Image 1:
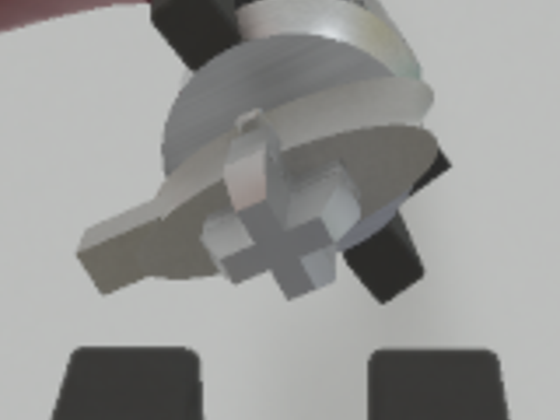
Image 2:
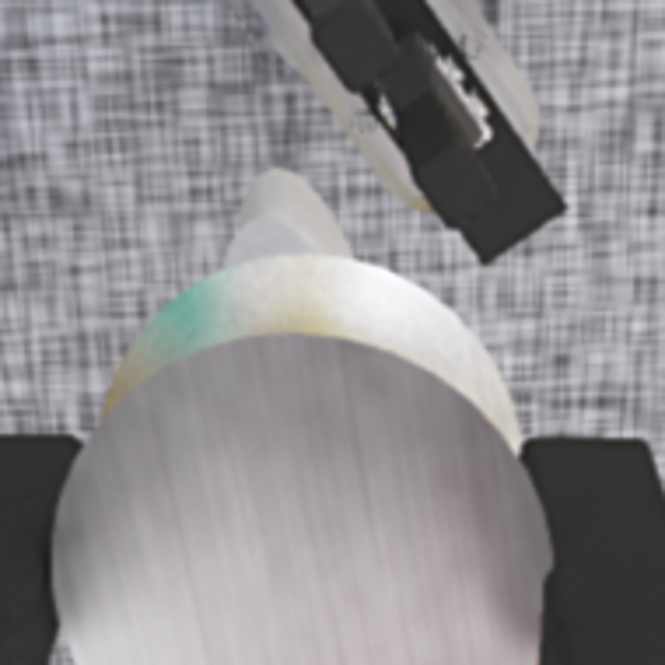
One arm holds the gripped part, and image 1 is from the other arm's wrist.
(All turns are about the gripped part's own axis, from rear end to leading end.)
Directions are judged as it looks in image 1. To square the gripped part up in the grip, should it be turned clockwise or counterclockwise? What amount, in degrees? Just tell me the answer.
10° counterclockwise
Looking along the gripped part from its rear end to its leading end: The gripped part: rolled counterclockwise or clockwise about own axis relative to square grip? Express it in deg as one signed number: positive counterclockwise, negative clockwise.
10
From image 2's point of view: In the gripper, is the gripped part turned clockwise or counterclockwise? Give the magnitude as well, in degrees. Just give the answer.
10° counterclockwise
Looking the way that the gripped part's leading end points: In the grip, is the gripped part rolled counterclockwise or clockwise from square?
counterclockwise
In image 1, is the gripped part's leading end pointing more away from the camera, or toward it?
toward
